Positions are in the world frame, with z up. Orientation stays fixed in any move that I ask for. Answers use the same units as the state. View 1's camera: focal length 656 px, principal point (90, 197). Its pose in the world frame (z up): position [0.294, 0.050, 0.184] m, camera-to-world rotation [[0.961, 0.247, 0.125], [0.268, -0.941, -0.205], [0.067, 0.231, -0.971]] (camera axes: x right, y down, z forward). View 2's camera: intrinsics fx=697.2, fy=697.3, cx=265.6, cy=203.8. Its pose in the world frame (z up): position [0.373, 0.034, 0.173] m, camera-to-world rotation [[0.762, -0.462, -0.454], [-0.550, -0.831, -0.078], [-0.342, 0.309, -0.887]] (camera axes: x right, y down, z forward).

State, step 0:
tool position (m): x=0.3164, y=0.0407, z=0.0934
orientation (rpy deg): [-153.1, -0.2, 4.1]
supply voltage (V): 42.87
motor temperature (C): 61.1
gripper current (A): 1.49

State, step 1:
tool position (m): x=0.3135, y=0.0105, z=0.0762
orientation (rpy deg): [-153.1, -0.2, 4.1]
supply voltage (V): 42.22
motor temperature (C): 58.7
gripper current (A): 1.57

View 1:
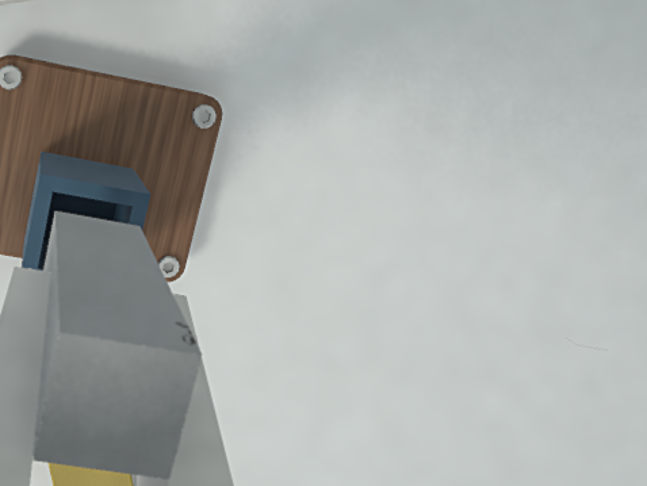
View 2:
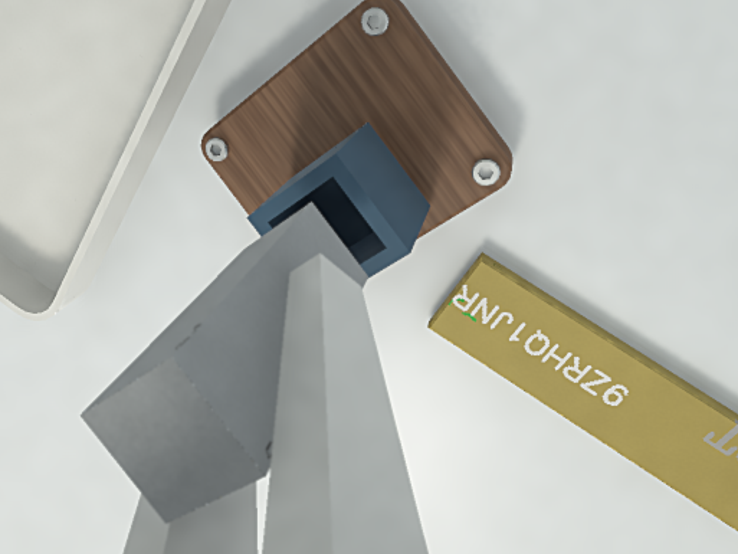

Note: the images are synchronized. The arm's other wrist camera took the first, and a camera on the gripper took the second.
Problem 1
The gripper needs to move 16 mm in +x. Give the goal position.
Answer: x=0.3295, y=0.0105, z=0.0762

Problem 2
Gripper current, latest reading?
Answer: 1.57 A

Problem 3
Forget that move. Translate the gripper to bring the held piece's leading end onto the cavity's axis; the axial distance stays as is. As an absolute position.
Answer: x=0.3134, y=0.0105, z=0.0762

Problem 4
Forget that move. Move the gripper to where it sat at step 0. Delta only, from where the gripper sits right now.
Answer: x=0.0029, y=0.0302, z=0.0172
